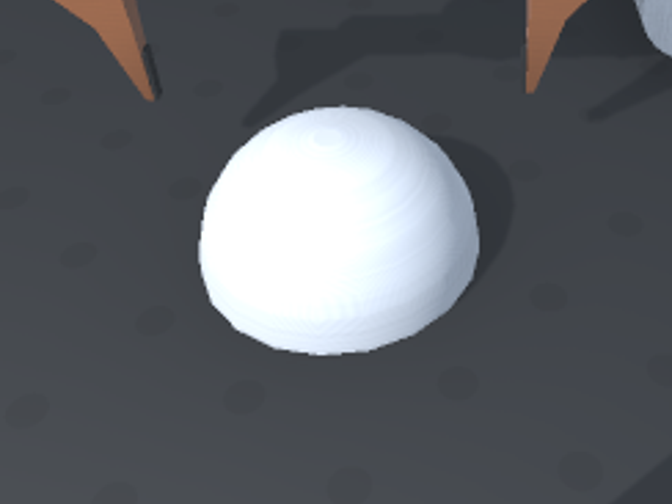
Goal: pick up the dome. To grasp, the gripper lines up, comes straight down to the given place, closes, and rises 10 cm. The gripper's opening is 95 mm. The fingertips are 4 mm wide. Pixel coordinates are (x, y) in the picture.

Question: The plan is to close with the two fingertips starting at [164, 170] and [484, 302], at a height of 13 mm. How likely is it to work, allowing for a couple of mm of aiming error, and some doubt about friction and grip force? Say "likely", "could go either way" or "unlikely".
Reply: could go either way
